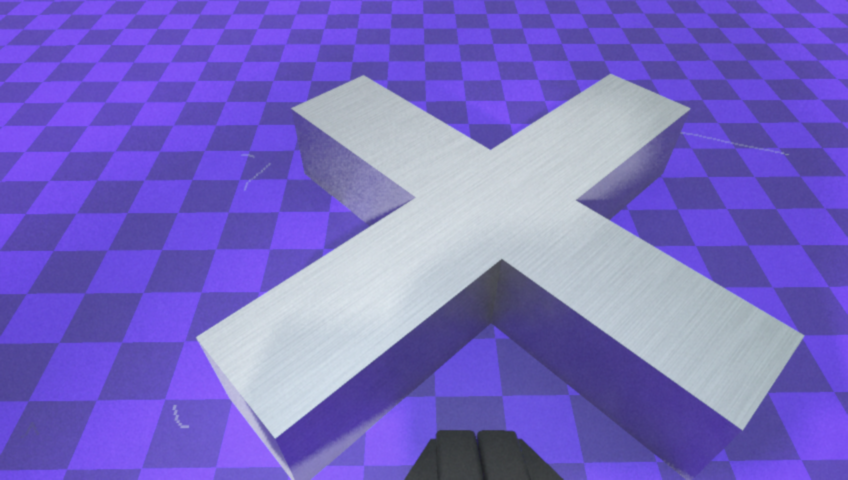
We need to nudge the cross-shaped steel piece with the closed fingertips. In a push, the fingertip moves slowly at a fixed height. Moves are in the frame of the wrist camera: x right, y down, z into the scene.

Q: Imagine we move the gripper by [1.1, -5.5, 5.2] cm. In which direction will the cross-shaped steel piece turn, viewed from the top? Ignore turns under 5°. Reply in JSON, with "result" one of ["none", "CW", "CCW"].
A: {"result": "none"}

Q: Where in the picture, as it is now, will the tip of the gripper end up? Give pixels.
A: [496, 185]

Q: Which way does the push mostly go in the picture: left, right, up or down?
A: up

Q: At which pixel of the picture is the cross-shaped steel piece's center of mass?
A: [490, 234]
